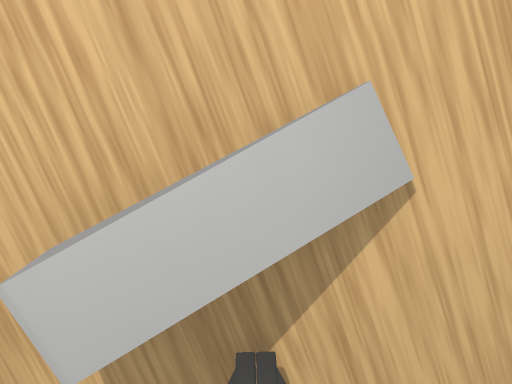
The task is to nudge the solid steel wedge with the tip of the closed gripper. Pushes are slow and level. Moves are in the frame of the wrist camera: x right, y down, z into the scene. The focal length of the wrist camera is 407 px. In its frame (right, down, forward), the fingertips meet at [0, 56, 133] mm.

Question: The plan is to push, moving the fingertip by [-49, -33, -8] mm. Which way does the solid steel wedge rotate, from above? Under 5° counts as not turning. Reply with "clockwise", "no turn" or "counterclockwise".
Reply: clockwise

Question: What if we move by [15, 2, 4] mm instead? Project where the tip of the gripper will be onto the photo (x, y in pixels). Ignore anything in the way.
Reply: [298, 361]
